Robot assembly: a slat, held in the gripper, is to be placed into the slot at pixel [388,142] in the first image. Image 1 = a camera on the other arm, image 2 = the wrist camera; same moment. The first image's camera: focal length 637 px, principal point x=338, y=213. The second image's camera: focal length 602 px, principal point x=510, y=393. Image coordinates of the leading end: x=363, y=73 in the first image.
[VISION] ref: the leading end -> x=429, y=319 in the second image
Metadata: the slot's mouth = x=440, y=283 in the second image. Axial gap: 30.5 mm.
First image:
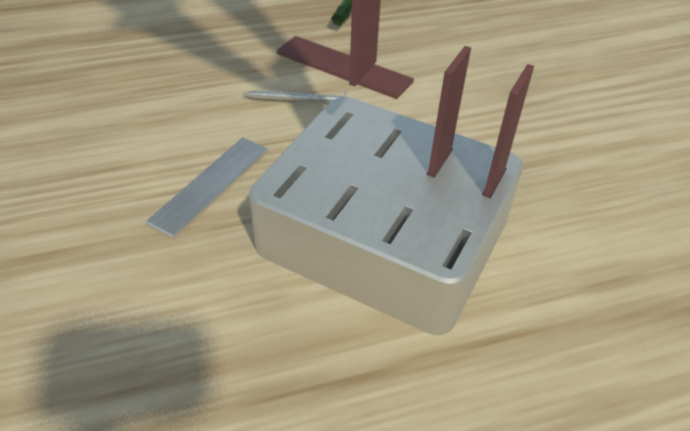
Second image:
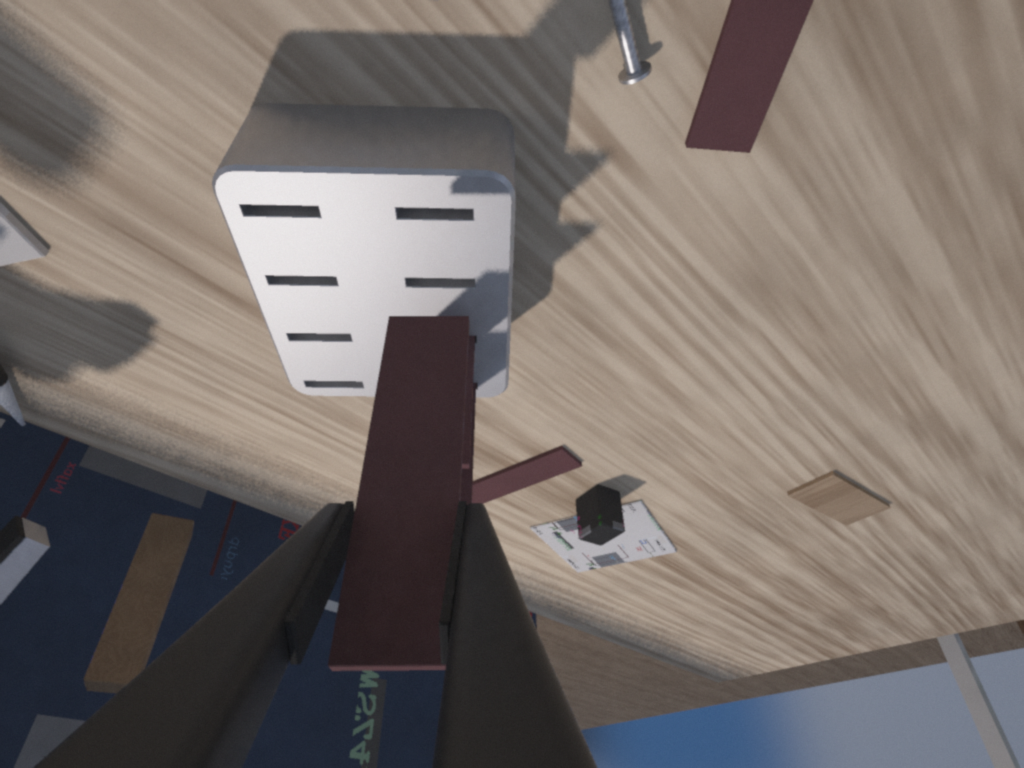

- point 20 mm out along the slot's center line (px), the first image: x=392, y=105
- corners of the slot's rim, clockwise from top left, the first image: x=395, y=128, x=402, y=130, x=381, y=157, x=374, y=155
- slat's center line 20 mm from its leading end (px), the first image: x=365, y=29
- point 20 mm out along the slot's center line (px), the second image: x=435, y=329
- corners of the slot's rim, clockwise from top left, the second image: x=405, y=278, x=474, y=279, x=475, y=288, x=406, y=287
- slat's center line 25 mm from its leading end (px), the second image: x=420, y=396
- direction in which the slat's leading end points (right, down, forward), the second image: [-0.01, -0.77, 0.63]
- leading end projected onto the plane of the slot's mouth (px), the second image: x=437, y=244
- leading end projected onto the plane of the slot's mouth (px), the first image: x=359, y=132
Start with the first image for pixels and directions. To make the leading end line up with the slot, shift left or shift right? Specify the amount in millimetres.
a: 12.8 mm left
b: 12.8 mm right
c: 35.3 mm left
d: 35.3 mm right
b
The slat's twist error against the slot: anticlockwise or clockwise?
The twist error is anticlockwise.
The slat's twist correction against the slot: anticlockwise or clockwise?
The twist correction is clockwise.
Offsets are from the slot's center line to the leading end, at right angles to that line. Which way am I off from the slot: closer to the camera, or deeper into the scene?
Deeper into the scene.
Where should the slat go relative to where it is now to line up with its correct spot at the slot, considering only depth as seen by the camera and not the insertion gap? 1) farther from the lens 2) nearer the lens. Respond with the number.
2
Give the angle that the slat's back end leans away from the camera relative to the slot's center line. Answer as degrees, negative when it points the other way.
0
